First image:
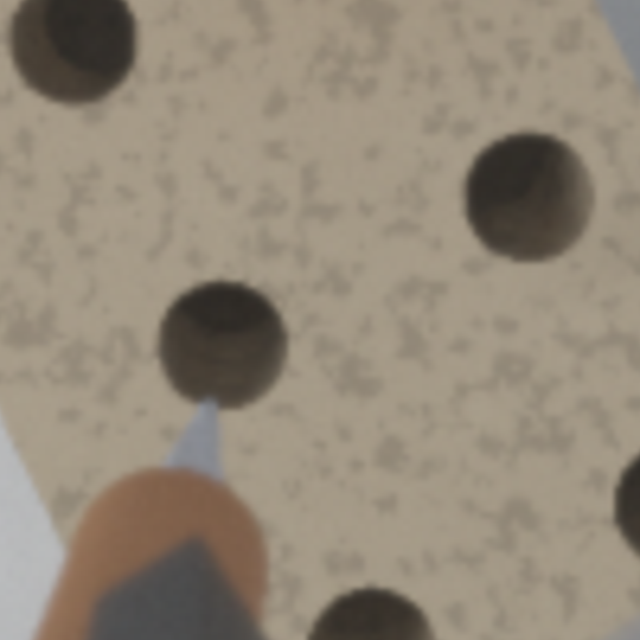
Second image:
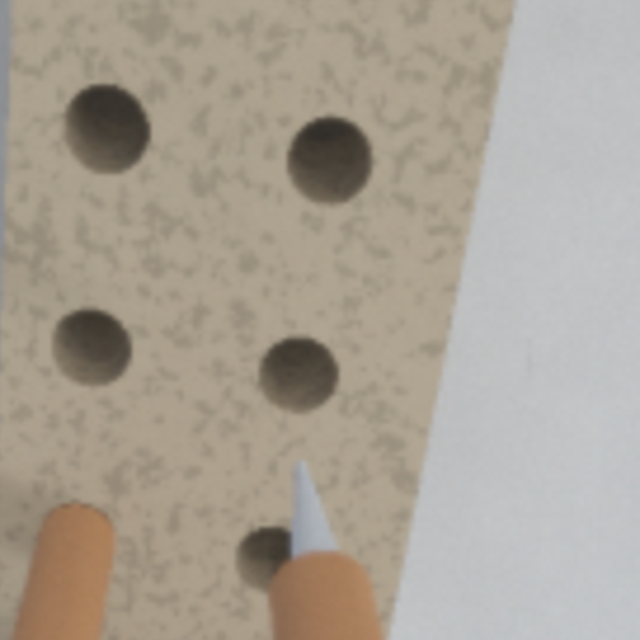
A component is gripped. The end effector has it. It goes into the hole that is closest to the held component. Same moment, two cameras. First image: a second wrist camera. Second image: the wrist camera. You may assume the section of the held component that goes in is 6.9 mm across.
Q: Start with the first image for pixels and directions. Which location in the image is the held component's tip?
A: (208, 409)
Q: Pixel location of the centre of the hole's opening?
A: (222, 345)
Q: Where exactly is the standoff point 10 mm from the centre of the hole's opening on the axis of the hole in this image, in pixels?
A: (220, 369)
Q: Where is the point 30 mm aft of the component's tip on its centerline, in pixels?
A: (176, 537)
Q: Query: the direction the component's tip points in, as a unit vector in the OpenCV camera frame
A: [0.07, -0.02, 1.00]
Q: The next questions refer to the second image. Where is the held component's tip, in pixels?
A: (300, 465)
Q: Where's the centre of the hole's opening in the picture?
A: (298, 375)
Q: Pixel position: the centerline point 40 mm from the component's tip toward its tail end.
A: (324, 618)
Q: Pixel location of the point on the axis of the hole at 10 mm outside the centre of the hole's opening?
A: (299, 402)
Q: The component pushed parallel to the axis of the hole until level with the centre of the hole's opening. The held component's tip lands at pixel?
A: (297, 383)
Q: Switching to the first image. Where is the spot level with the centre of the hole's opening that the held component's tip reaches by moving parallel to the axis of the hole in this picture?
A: (215, 333)
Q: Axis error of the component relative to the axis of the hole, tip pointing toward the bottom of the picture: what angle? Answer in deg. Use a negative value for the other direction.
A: -1.5
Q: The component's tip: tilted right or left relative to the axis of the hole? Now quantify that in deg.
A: right, 2.5°
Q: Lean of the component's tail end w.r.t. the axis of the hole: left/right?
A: left
